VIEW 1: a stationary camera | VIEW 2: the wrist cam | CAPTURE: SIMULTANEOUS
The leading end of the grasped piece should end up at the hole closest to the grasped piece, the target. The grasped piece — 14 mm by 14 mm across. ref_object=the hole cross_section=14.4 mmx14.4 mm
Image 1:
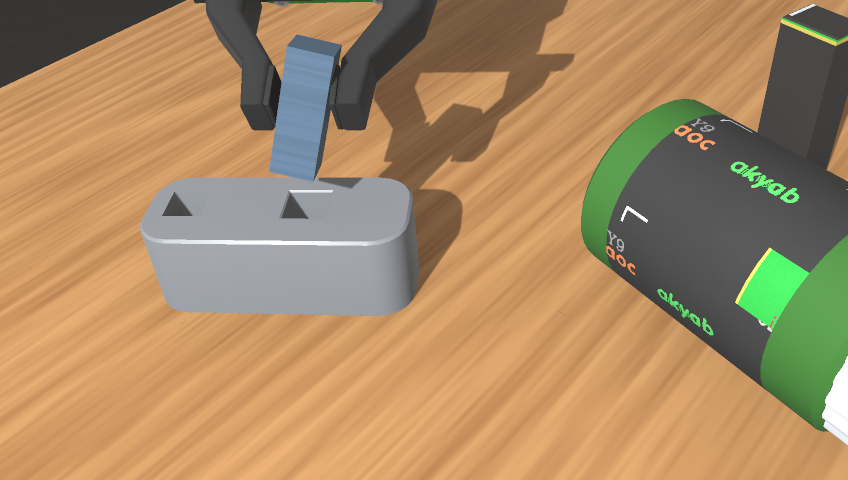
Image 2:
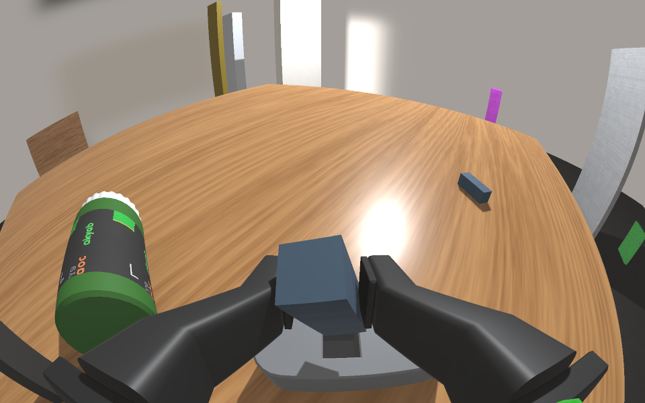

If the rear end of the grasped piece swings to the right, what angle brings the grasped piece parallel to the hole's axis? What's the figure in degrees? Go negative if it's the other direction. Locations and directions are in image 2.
12

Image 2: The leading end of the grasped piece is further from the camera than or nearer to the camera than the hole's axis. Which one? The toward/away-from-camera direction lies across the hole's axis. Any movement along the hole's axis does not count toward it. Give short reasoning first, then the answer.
Image 2: tip at (344, 314), hole at (341, 341)
Image 1: tip at (295, 168), hole at (306, 204)
Let g be the gap along the axis, d the offset away from image 2's camera, and s the offset to the right in image 2
s ≈ -0.5 mm
In image 2 it looks 9.4 mm out along the axis: 0.37 g + 0.93 d + 0.01 s = 9.4
In image 1 it looks 11.7 mm out along the axis: 0.8 g - 0.52 d + 0.29 s = 11.7
Solving: g = 17.0 mm, d = 3.4 mm
=> further

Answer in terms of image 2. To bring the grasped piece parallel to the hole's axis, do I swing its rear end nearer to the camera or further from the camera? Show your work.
Tip at (344, 314)
30 mm back along its center line: (322, 286)
If it were straight, that would be at (352, 259)
The difference has a component of 27.1 px nearer to the camera
At about 3.23 px/mm, that's 27.1 / 3.23 = 8.4 mm
Its rear end leans asin(8.4 / 30) = 16° that way, so its tip points further from the camera
=> further

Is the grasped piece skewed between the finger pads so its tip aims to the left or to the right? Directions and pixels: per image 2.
right

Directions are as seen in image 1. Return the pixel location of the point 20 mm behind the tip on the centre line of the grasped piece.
(305, 109)

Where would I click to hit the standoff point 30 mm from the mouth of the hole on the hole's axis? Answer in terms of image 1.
(291, 128)

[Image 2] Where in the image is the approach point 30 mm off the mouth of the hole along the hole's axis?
(347, 304)

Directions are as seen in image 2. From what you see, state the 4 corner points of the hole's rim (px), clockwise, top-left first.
(322, 325), (357, 324), (360, 356), (322, 357)

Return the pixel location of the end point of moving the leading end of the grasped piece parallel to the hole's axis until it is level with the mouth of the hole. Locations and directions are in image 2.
(341, 333)

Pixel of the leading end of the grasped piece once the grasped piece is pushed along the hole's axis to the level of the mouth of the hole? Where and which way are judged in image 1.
(304, 210)
